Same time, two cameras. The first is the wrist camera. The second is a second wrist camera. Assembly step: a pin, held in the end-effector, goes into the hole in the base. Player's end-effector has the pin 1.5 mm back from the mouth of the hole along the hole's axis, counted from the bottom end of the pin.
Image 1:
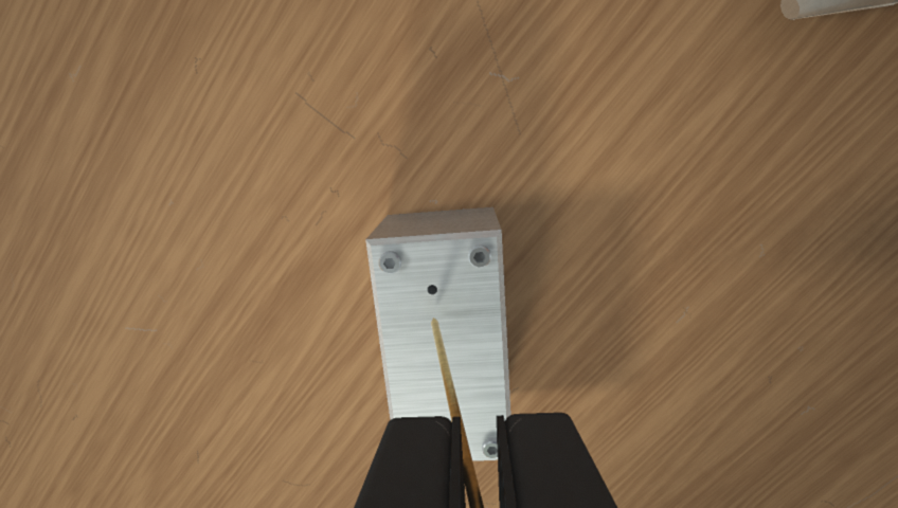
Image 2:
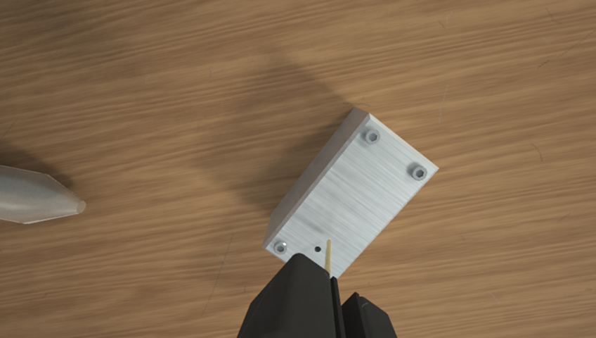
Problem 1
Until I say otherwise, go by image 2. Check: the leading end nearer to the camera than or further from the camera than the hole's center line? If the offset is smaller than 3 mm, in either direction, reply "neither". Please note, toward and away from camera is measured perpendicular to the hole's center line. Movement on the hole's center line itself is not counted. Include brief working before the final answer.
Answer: Image 2: leading end at (329, 239), hole at (317, 249)
Image 1: leading end at (433, 317), hole at (432, 289)
Let g be the gap along the axis, d the offset away from image 2's camera, and s the offset to the right in image 2
s ≈ 4.6 mm
In image 2 it looks -3.4 mm out along the axis: 0.52 g + 0.86 d - 0.03 s = -3.4
In image 1 it looks 6.5 mm out along the axis: 0.36 g - 0.49 d + 0.8 s = 6.5
Solving: g = 1.5 mm, d = -4.7 mm
Answer: Nearer

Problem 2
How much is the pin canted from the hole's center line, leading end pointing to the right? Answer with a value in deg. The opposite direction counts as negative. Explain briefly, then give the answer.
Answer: Leading end at (329, 239)
20 mm back along its center line: (327, 263)
If it were straight, that would be at (333, 272)
The difference has a component of 5.3 px to the left
At about 3.3 px/mm, that's 5.3 / 3.3 = 1.6 mm
Its rear end leans asin(1.6 / 20) = 5° that way, so its leading end points to the right
Answer: 5

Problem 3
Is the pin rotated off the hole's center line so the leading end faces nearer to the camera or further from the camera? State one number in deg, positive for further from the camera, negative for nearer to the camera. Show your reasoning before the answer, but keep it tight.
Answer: If it were straight, the pin would be seen about 29° from end-on
It's seen about 21° from end-on
Its rear end leans 29 - 21 = 8° nearer to the camera, so its leading end points further from the camera
Answer: 8

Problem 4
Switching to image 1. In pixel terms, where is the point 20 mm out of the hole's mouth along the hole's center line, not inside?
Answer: (425, 325)

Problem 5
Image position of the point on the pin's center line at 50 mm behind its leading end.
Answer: (471, 485)

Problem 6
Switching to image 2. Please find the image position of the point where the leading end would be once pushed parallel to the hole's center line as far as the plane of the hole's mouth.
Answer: (328, 237)

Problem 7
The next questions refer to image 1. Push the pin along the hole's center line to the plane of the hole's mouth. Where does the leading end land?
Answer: (434, 315)

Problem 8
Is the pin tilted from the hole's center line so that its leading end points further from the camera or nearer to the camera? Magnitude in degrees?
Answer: Nearer, 1°

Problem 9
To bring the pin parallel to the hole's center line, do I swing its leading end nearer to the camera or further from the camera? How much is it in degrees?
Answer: Further, 1°
